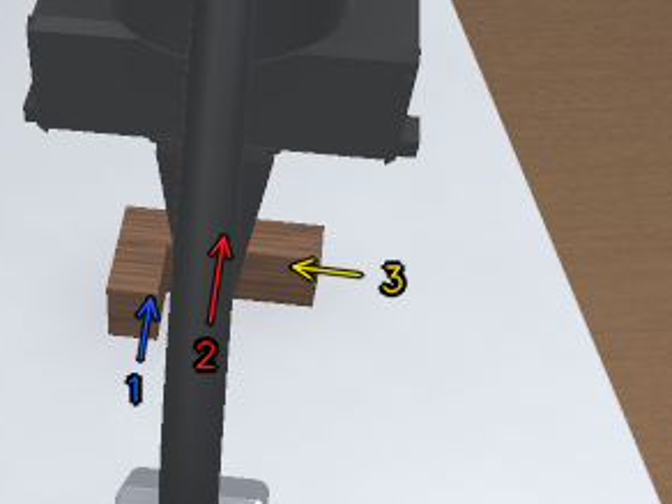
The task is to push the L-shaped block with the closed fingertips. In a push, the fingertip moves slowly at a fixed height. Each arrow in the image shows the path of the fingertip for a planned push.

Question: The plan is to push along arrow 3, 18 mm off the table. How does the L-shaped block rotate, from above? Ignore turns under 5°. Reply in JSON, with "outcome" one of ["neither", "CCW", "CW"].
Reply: {"outcome": "neither"}

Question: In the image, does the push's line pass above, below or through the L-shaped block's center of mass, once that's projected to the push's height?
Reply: Through it

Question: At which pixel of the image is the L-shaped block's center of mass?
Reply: (199, 265)

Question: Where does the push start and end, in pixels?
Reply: From (360, 275) to (293, 266)
